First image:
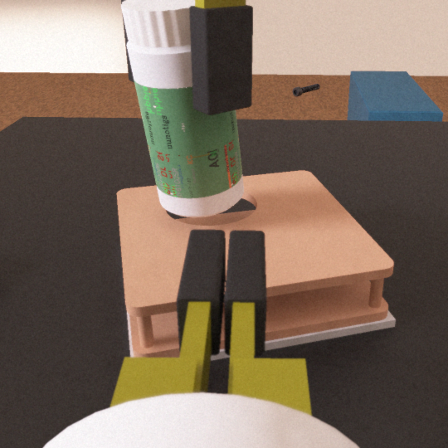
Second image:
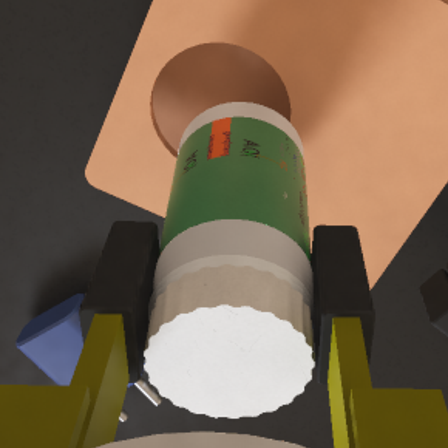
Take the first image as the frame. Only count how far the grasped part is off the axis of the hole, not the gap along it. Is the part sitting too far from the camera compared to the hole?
No
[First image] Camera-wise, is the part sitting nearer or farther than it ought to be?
nearer
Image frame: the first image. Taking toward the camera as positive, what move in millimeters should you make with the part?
-11.3 mm
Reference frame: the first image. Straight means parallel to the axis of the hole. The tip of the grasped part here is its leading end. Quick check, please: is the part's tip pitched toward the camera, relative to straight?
No
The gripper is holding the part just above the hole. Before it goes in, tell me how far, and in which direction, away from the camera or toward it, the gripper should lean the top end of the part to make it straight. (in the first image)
6.3 degrees, away from the camera
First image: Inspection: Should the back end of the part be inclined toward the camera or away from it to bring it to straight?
The back end should be inclined 6.3° away from the camera.
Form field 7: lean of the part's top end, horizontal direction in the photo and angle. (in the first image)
Left, 4.6°
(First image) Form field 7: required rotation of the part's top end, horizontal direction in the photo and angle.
Right, 4.6°
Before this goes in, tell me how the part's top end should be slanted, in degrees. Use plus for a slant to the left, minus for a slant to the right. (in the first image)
-4.6°
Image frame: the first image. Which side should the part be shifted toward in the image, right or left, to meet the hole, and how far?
Right, 3.9 mm
